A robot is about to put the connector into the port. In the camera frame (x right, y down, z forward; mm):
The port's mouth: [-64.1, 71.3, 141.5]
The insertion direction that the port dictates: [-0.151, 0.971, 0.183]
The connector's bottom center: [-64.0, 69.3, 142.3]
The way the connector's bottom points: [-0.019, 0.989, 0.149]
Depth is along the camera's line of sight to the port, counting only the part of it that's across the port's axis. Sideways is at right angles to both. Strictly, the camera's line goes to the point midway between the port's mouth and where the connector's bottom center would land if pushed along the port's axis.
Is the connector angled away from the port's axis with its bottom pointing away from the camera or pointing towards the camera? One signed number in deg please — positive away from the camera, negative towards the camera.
-4.7
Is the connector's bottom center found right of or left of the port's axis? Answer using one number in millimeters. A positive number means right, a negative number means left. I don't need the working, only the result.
0.3
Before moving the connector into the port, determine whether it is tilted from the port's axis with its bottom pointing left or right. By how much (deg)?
6.3 degrees right
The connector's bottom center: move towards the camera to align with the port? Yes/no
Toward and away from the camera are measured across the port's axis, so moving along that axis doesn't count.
Yes
